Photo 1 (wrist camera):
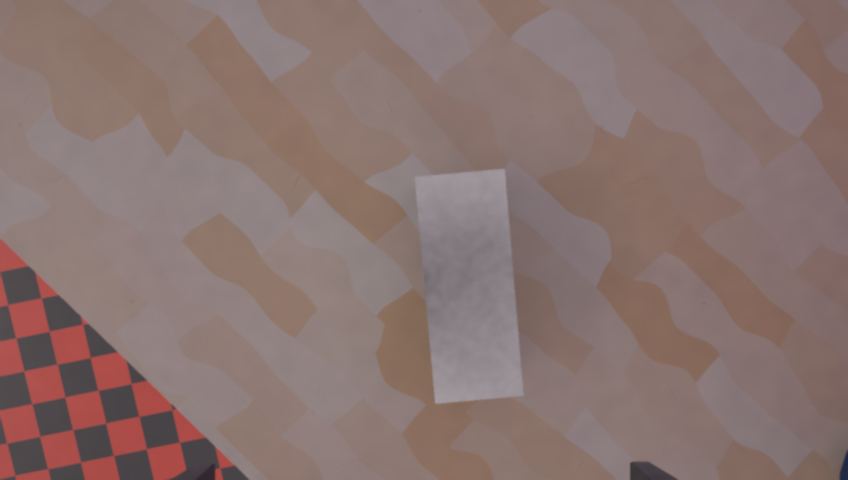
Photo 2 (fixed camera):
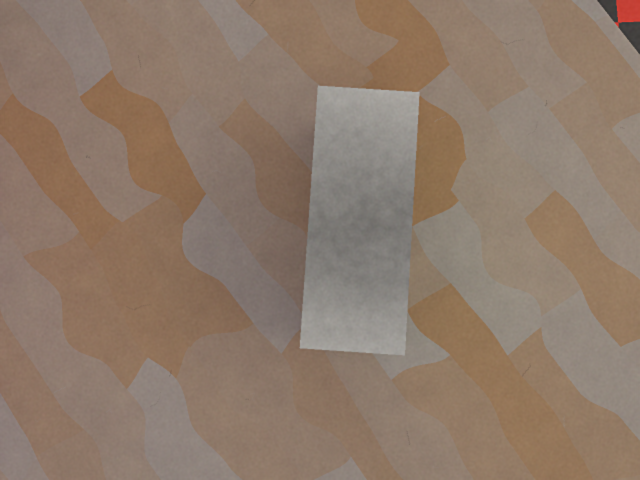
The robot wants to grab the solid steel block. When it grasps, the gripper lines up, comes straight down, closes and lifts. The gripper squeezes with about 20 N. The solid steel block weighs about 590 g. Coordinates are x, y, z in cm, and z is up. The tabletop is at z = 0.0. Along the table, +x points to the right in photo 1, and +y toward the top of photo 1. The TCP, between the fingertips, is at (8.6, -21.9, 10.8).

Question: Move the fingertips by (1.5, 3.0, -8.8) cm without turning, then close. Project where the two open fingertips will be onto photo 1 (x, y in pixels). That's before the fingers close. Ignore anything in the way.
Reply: (339, 284) and (593, 283)

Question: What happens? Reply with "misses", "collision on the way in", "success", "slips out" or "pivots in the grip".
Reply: success

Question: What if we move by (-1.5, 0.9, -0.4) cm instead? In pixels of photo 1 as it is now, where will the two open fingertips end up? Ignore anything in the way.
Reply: (150, 430) and (555, 428)

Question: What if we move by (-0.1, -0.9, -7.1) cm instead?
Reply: (281, 413) and (554, 412)
